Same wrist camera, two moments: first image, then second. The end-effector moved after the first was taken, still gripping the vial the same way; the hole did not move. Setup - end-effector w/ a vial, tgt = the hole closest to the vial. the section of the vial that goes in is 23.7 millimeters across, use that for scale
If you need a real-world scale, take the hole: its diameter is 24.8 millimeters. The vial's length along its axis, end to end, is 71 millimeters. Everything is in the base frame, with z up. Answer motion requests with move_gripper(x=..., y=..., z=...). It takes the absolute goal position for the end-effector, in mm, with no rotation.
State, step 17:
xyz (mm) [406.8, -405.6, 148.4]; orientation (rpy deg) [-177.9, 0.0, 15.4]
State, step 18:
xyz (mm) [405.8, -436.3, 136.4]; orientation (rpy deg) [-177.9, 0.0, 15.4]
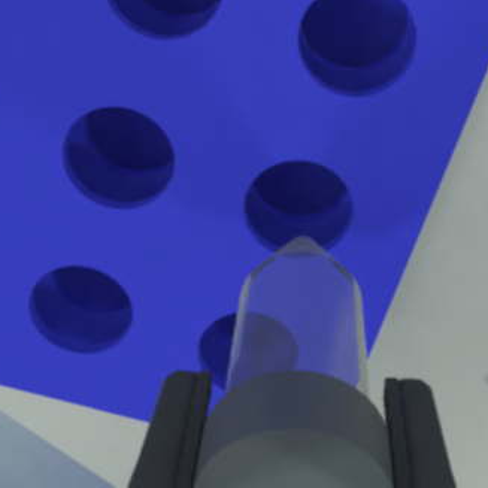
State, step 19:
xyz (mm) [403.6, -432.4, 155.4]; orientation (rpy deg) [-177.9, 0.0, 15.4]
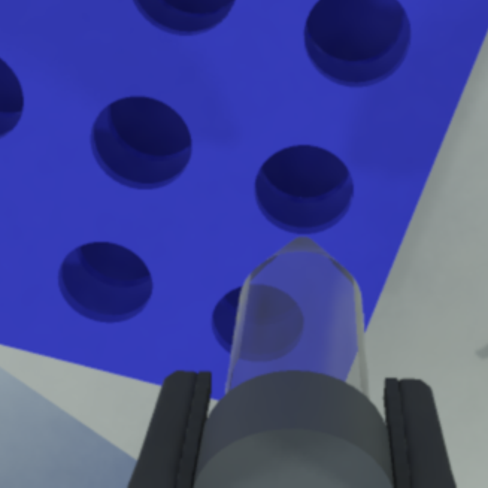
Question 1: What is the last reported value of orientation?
[-177.9, 0.0, 15.4]
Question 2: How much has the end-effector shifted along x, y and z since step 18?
[-2.2, 3.9, 19.0]
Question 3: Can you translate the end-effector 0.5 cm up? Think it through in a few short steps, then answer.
Now at [403.6, -432.4, 155.4]
Move by [0.0, 0.0, 5.0]
x: 403.6 + 0.0 = 403.6
y: -432.4 + 0.0 = -432.4
z: 155.4 + 5.0 = 160.4
So: move_gripper(x=403.6, y=-432.4, z=160.4)
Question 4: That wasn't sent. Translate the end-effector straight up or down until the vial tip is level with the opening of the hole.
move_gripper(x=403.6, y=-432.4, z=127.3)
